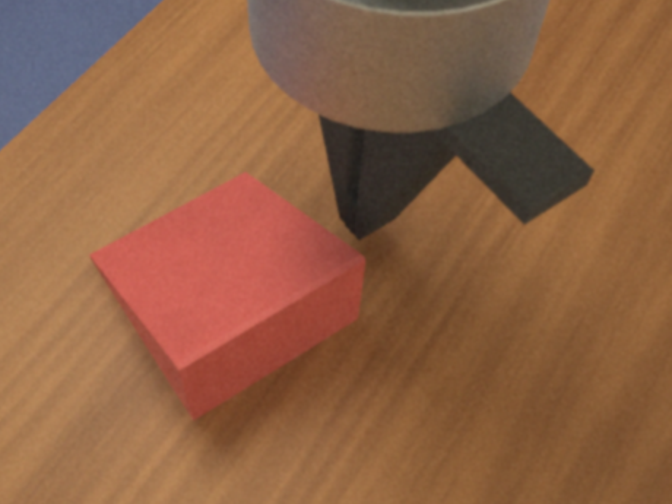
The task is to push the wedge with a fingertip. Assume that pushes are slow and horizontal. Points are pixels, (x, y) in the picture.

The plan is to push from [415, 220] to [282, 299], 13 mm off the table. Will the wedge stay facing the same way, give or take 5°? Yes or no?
No
